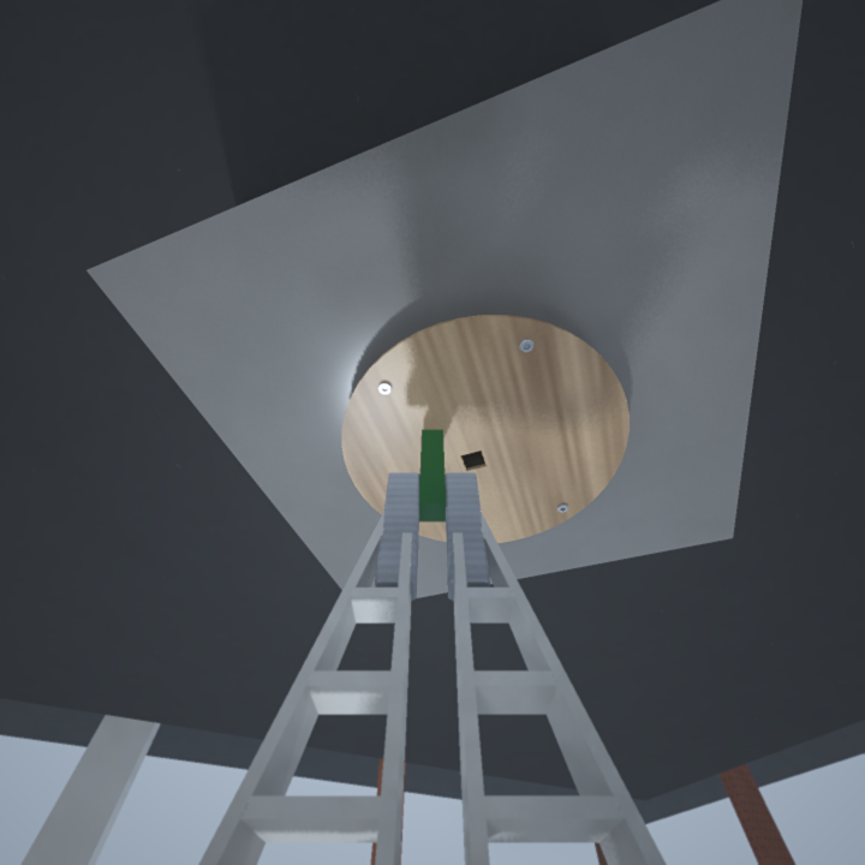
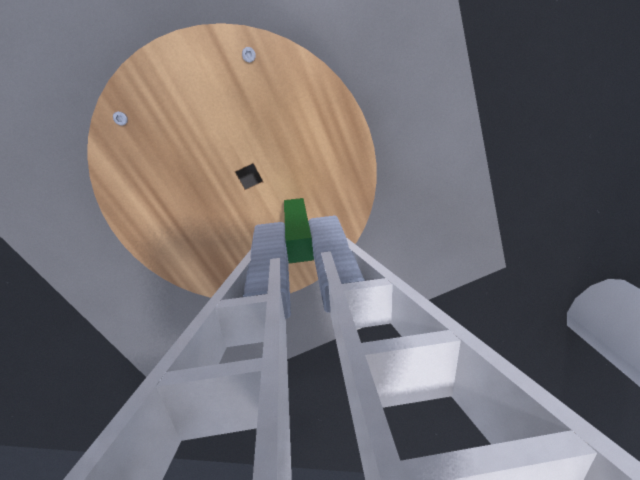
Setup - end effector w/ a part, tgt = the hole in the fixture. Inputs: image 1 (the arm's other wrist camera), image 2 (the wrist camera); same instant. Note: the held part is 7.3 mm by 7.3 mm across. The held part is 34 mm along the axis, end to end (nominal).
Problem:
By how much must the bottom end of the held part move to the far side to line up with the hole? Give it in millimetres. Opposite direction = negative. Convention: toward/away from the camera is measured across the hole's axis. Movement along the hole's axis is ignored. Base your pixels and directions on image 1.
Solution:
13.8

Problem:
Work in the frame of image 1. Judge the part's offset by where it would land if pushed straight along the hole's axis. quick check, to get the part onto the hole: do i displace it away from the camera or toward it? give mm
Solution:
away from the camera, 13.8 mm

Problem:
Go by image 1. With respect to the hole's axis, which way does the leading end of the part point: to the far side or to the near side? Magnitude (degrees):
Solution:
Far side, 0.1 degrees

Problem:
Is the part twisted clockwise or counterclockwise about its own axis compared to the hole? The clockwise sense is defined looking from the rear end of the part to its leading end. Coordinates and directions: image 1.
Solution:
Clockwise

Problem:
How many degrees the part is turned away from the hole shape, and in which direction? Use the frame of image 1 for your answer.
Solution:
18.8° clockwise

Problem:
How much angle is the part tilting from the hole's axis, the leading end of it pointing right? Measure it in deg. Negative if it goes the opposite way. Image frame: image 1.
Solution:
-0.4
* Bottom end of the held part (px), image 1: (432, 438)
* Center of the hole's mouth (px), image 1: (473, 461)
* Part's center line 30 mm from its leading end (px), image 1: (432, 501)
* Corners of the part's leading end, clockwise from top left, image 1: (421, 429), (443, 429), (443, 446), (421, 446)
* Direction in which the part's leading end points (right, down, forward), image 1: [0.00, -0.59, 0.81]
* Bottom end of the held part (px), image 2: (294, 208)
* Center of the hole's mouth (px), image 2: (249, 177)
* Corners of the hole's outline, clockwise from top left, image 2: (234, 172), (253, 163), (263, 182), (244, 190)
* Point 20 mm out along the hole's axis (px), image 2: (244, 194)
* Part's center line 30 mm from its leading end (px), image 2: (299, 244)
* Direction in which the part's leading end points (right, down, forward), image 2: [-0.12, -0.44, 0.89]
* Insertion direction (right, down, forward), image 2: [-0.13, -0.43, 0.89]
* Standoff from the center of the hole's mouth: 3.1 mm
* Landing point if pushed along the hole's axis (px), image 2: (294, 205)
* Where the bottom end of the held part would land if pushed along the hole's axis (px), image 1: (432, 432)

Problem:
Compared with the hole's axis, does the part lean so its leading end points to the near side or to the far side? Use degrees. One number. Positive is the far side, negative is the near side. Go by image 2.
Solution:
-0.2
